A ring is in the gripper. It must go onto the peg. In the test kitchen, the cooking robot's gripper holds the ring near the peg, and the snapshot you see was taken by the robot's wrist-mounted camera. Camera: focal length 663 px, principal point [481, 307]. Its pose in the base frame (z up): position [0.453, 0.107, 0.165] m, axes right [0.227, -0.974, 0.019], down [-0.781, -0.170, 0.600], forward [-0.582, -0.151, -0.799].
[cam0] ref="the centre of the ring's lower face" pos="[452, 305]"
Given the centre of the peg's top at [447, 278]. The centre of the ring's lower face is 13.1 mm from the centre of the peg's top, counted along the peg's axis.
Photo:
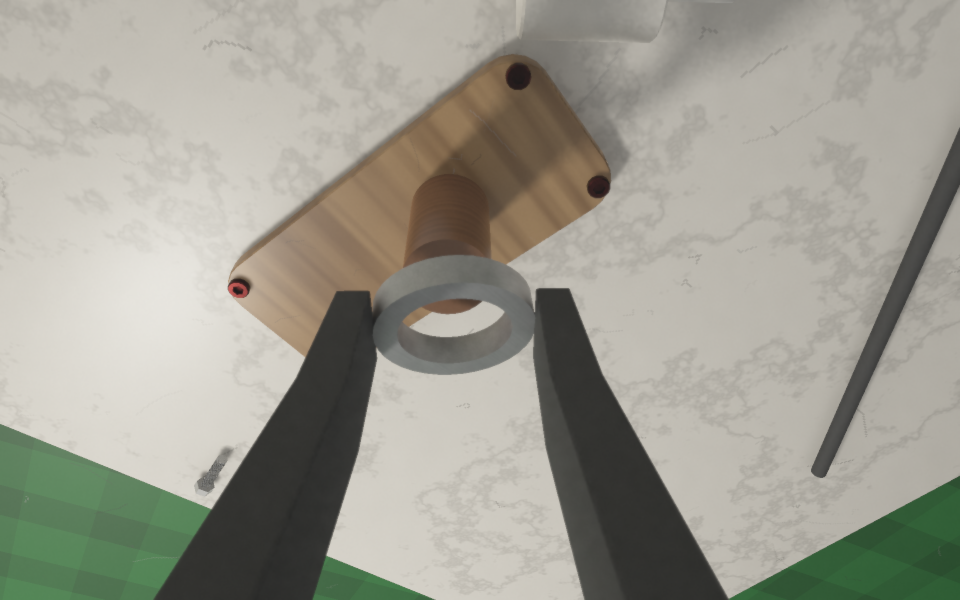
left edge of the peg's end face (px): [402, 276]
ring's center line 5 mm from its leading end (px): [454, 324]
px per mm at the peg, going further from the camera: 3.5
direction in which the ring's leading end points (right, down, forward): [-0.10, -0.81, 0.58]
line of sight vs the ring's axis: 54 degrees
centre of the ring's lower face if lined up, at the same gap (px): [446, 311]
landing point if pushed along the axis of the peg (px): [453, 272]

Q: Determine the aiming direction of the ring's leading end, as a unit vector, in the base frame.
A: [0.27, 0.15, -0.95]

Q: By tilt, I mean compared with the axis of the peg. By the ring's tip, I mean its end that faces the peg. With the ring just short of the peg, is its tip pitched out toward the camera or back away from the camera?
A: Out toward the camera

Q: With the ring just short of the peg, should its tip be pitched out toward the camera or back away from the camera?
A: Back away from the camera

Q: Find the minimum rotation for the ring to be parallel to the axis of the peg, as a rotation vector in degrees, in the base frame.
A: [-9, 16, 0]

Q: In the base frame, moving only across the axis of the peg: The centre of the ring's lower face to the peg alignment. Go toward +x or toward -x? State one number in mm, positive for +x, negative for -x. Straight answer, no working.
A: -1.9

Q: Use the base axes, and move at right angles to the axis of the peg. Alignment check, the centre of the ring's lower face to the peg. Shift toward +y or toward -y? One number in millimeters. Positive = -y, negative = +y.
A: -1.1

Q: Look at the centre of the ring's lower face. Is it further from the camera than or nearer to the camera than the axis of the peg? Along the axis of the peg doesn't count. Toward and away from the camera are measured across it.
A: nearer

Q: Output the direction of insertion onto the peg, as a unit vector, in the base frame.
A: [0.00, 0.00, -1.00]

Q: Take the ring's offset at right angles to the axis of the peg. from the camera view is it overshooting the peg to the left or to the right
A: to the right

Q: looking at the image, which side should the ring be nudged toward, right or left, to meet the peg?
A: left

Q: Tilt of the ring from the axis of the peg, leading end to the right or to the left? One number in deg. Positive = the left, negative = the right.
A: 6

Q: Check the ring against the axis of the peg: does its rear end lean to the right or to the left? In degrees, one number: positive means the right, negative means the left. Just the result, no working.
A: 6
